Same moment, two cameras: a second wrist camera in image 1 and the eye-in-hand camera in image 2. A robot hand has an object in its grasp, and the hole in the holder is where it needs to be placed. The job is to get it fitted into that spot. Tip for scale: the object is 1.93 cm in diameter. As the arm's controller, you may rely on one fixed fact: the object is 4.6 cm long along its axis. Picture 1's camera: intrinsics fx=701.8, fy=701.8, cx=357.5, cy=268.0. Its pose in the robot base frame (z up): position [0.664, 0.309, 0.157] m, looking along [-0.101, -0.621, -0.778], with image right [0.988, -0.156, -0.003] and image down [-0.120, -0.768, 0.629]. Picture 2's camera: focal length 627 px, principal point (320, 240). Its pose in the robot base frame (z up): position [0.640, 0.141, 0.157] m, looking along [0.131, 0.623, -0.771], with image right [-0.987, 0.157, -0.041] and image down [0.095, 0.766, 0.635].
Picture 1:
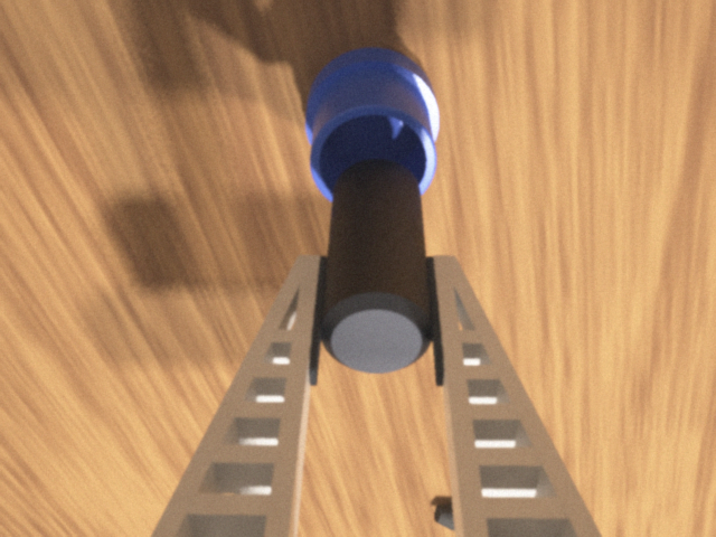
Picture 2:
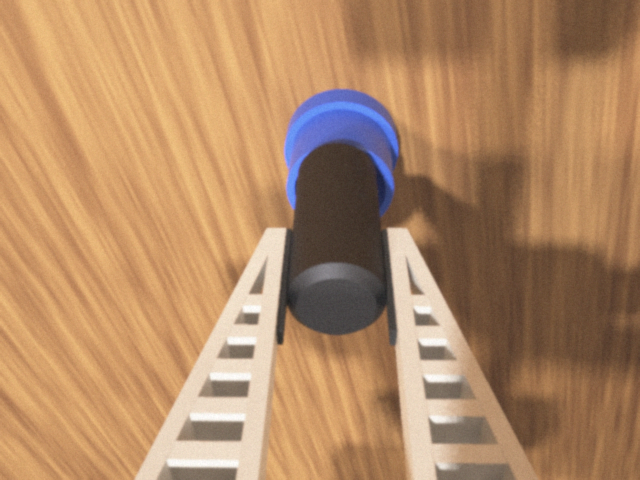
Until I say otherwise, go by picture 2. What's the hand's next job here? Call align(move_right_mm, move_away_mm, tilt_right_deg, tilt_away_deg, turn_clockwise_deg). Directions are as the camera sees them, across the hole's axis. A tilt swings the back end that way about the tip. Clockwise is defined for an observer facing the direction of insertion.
align(1.0, 6.3, -1, 0, 0)
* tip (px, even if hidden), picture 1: (376, 192)
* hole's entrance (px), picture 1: (373, 164)
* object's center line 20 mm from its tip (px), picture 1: (376, 247)
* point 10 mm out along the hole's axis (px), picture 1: (373, 189)
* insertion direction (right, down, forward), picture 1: [0.00, -0.63, 0.78]
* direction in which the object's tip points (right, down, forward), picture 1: [0.02, -0.63, 0.77]
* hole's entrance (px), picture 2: (340, 191)
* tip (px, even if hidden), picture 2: (336, 172)
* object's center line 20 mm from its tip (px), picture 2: (336, 222)
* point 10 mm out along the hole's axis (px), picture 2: (339, 214)
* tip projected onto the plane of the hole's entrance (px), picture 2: (336, 170)
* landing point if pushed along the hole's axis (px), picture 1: (376, 189)
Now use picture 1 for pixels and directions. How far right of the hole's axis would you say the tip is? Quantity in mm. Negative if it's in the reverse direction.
0.6
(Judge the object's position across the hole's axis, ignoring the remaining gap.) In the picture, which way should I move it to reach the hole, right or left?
left
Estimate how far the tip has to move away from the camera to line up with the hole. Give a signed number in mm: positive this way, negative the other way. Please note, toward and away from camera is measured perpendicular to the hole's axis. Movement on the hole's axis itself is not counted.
-6.4
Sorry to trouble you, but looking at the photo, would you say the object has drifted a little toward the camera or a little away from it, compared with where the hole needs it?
away
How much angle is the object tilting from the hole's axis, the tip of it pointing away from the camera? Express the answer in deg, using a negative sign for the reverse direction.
0
